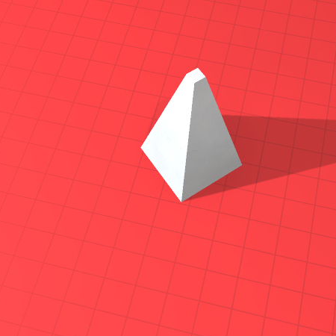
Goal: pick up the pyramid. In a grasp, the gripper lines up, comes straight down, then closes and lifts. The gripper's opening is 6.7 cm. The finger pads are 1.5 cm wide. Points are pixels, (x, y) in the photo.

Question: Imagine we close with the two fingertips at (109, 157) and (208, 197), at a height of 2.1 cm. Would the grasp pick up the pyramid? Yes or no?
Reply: No
